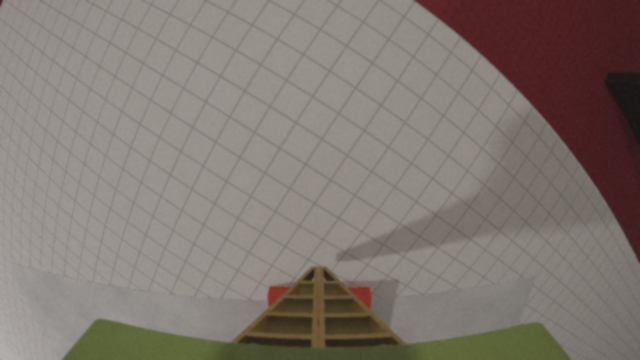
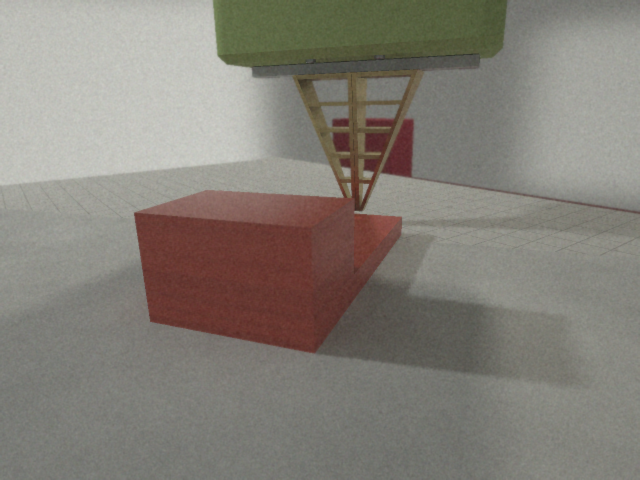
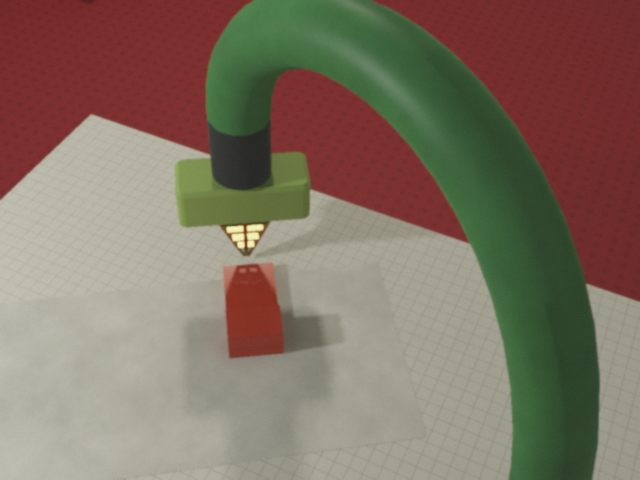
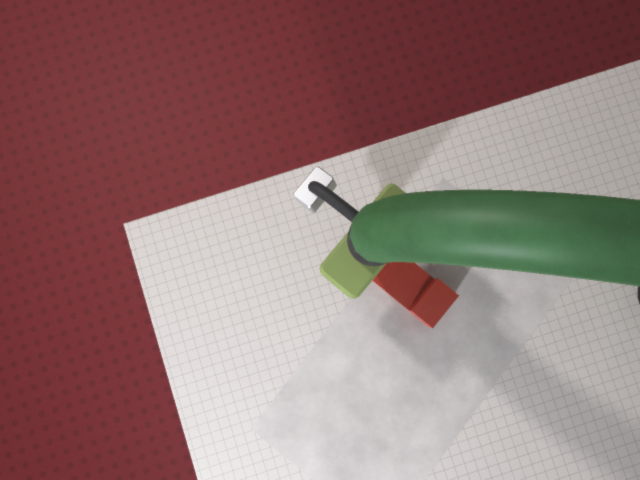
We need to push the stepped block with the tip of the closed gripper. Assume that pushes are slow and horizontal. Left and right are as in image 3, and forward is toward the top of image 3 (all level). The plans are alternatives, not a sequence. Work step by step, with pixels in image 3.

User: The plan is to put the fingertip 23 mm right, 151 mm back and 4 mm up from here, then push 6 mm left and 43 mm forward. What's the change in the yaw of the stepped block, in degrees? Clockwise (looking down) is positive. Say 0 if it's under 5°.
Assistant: Center of mass: (253, 317)
Path: (260, 362) to (256, 327)
Looking along the push, its line passes 3 mm right of the center of mass.
That leaves almost no lever to turn it.
Answer: 0

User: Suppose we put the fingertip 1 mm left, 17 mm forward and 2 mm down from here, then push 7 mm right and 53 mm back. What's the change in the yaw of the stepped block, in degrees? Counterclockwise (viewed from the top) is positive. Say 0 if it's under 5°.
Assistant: Center of mass: (253, 317)
Path: (246, 244) to (250, 279)
Looking along the push, its line passes 1 mm left of the center of mass.
That leaves almost no lever to turn it.
Answer: 0

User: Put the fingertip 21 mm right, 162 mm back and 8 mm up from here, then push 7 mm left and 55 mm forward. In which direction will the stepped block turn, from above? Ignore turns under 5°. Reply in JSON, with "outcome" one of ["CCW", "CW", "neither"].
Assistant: Center of mass: (253, 317)
Path: (257, 369) to (253, 325)
Looking along the push, its line passes 1 mm left of the center of mass.
That leaves almost no lever to turn it.
Answer: {"outcome": "neither"}

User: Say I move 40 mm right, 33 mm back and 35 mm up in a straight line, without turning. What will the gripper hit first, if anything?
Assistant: Path of the gripper's tip: (246, 254) to (280, 256)
Height above the table: 7 mm to 42 mm
Nothing is in the way.
Answer: Nothing

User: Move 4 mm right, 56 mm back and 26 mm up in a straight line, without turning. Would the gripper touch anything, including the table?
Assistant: Path of the gripper's tip: (246, 254) to (246, 277)
Height above the table: 7 mm to 33 mm
Nothing is in the way.
Answer: No.

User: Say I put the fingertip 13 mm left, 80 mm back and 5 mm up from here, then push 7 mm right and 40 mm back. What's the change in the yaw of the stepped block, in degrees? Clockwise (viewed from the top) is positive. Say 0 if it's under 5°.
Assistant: Center of mass: (253, 317)
Path: (229, 306) to (233, 337)
Looking along the push, its line passes 23 mm right of the center of mass.
Pushing on the right turns it counterclockwise.
Answer: -13

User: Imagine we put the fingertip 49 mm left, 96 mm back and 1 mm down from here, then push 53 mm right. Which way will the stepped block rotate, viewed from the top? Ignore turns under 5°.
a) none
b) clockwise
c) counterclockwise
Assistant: Center of mass: (253, 317)
Path: (195, 321) to (244, 322)
Looking along the push, its line passes 1 mm right of the center of mass.
That leaves almost no lever to turn it.
Answer: a
